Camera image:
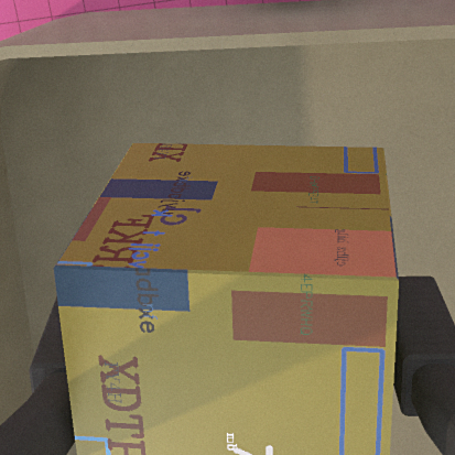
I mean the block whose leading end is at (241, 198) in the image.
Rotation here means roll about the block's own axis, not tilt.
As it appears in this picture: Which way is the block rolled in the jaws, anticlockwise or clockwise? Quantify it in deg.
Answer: clockwise, 7°

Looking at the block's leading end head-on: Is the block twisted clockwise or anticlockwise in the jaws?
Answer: clockwise

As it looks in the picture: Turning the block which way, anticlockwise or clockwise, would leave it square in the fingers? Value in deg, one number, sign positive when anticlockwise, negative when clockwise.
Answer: +7

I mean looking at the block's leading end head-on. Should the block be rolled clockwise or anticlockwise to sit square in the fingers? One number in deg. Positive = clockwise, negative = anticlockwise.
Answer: -7
